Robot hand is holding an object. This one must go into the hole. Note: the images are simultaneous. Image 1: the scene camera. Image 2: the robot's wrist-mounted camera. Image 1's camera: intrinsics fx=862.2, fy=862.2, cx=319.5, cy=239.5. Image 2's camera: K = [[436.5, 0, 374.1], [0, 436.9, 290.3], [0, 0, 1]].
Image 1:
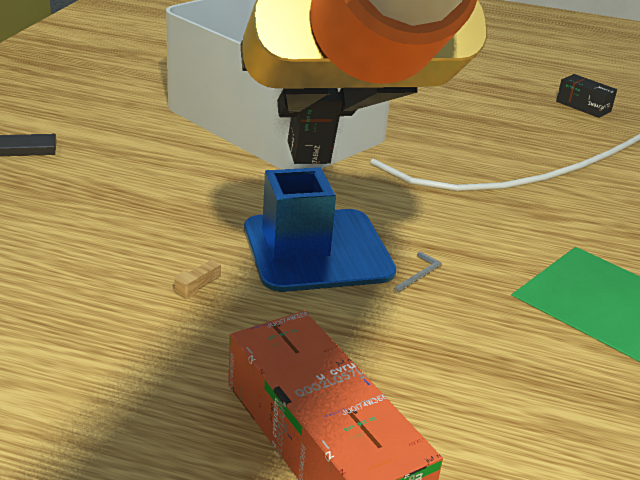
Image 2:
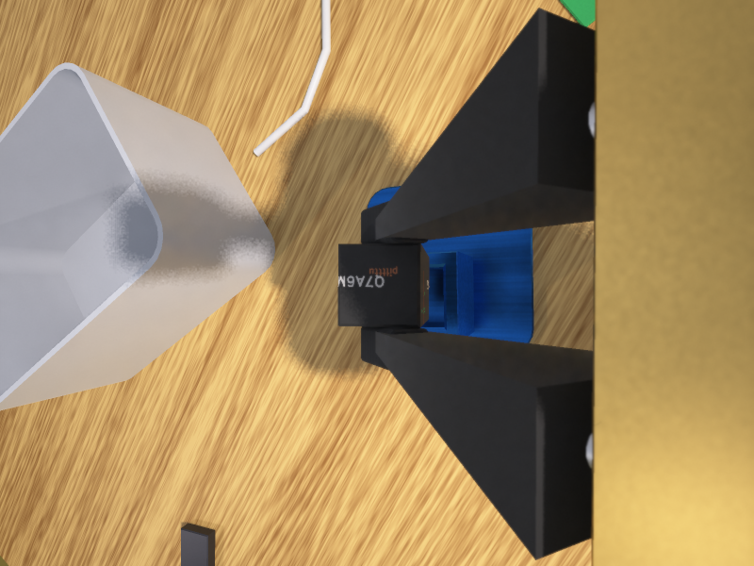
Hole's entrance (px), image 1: [299, 182]
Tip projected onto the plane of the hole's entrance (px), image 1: [306, 181]
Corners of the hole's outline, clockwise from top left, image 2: [385, 269], [442, 266], [443, 327], [386, 326]
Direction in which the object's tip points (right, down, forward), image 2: [0.17, 0.01, 0.98]
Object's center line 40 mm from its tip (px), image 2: [378, 285]
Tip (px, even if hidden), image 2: [398, 288]
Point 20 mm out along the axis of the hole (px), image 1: [302, 149]

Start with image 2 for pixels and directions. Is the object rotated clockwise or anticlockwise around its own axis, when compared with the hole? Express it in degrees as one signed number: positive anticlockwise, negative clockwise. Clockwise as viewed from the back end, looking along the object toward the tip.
-1
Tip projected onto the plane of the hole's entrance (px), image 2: [413, 287]
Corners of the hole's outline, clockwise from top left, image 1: [276, 174], [314, 171], [324, 191], [284, 193]
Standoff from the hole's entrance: 17.7 mm
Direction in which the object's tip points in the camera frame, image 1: [-0.15, 0.73, 0.67]
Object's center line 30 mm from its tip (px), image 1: [316, 107]

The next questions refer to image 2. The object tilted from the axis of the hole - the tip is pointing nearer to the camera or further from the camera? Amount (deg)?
Further, 11°

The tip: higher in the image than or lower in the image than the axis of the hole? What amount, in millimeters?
Higher, 3.8 mm
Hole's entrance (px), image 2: [413, 297]
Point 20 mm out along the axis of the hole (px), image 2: [397, 299]
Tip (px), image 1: [308, 153]

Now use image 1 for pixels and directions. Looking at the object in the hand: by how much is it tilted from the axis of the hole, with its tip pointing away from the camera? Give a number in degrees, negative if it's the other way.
10

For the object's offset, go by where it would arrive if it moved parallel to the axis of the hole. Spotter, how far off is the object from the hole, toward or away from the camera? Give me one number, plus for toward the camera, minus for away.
-1.1 mm

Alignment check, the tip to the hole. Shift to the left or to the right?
Left

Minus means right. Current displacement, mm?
-3.6 mm
